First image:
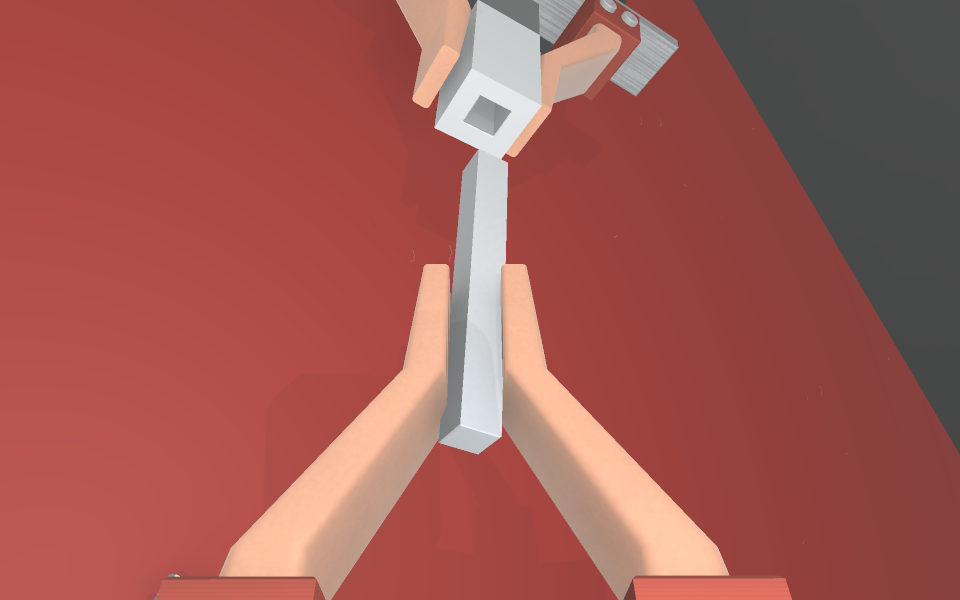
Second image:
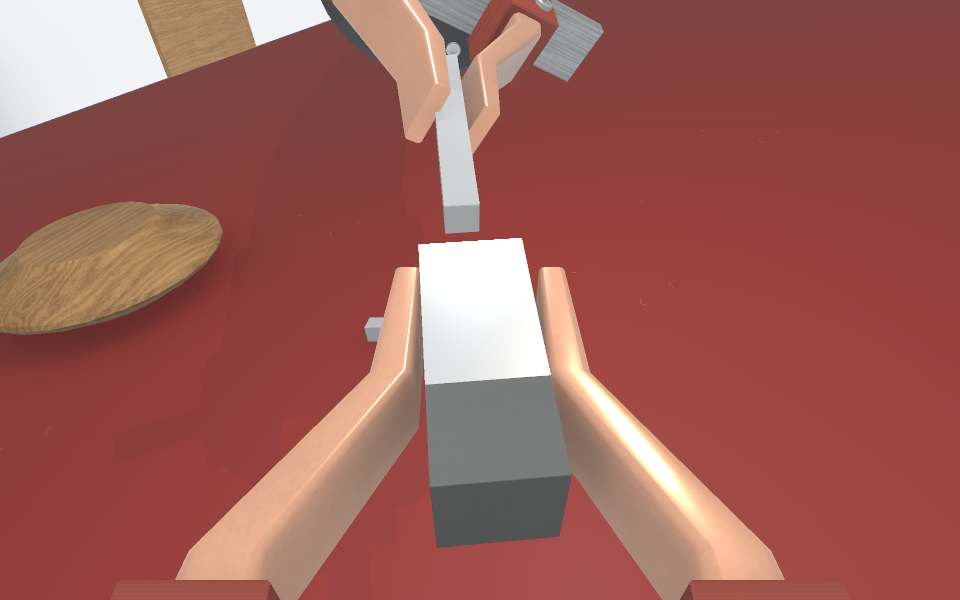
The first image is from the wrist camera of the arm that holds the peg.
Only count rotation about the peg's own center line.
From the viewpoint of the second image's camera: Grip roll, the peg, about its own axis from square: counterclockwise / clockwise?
counterclockwise
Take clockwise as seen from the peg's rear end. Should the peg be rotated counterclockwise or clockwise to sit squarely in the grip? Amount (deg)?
29° counterclockwise
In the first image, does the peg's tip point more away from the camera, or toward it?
away
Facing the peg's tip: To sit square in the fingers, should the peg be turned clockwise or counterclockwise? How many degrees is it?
29° clockwise
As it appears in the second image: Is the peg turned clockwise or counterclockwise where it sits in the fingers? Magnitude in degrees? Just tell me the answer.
29° counterclockwise
